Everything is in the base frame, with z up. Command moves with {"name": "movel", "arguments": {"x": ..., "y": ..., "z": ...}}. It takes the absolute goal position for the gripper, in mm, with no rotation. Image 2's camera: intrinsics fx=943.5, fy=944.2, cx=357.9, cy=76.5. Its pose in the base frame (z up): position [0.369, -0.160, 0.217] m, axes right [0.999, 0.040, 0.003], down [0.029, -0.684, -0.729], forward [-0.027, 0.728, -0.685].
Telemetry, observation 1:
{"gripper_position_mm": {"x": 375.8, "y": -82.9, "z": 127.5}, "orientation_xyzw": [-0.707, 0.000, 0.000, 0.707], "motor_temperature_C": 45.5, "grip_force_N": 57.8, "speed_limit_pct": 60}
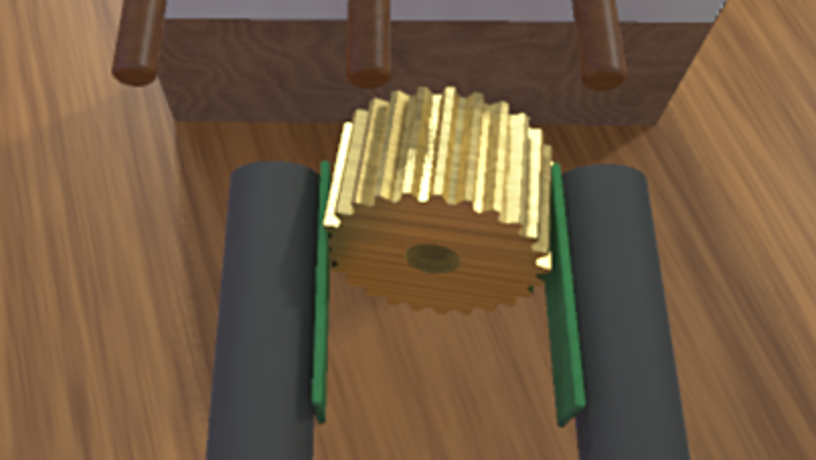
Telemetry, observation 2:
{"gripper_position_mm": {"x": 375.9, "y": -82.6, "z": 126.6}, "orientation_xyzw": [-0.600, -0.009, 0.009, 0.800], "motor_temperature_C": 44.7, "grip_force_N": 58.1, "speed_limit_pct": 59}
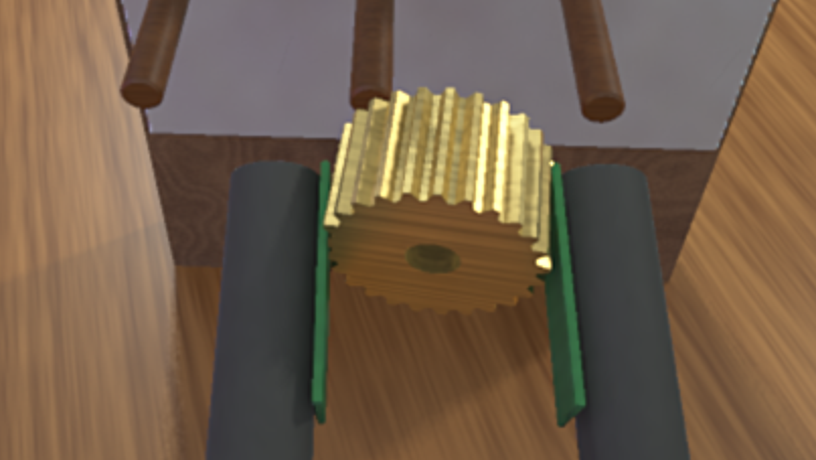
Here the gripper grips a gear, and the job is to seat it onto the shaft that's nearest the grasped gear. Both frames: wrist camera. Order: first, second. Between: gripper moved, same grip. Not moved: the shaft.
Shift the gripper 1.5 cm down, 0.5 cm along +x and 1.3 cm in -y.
{"name": "movel", "arguments": {"x": 380.9, "y": -95.6, "z": 111.6}}

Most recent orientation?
[-0.600, -0.009, 0.009, 0.800]

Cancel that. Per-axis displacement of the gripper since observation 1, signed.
{"x": 0.1, "y": 0.3, "z": -0.9}
